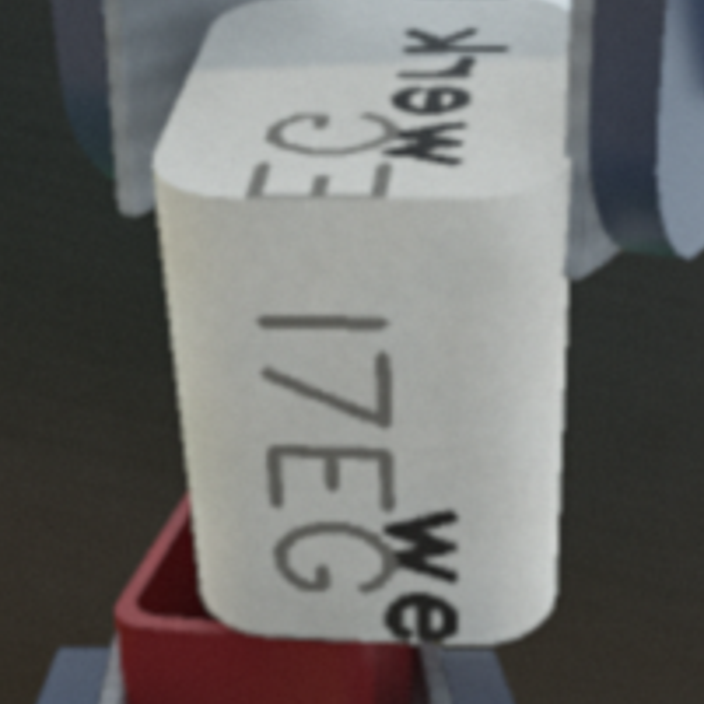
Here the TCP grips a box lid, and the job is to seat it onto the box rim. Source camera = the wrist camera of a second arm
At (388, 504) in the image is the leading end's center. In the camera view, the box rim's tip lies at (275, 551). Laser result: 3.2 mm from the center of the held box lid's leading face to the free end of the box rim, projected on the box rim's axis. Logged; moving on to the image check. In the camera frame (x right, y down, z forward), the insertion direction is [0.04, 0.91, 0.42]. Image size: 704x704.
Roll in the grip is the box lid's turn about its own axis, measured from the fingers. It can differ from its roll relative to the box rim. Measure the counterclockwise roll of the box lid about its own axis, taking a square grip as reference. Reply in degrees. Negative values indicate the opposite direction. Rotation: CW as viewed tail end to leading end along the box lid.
23

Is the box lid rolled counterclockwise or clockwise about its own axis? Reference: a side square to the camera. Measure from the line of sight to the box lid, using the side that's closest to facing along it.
Clockwise

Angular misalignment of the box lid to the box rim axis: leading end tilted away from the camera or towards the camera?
Away

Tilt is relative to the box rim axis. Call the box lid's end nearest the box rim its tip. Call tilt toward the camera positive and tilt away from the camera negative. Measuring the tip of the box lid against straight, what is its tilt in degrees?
-11°

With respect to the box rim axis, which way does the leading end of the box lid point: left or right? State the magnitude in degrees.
Right, 1°

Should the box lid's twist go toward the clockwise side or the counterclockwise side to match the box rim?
clockwise

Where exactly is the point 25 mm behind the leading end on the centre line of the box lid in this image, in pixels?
(377, 141)

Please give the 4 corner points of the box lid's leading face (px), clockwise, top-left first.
(257, 386), (557, 393), (553, 652), (189, 635)

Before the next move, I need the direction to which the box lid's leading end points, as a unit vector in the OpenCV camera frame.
[0.07, 0.81, 0.59]

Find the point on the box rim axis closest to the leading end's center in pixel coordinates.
(273, 506)

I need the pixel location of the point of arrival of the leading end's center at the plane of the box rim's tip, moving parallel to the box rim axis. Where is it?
(388, 549)
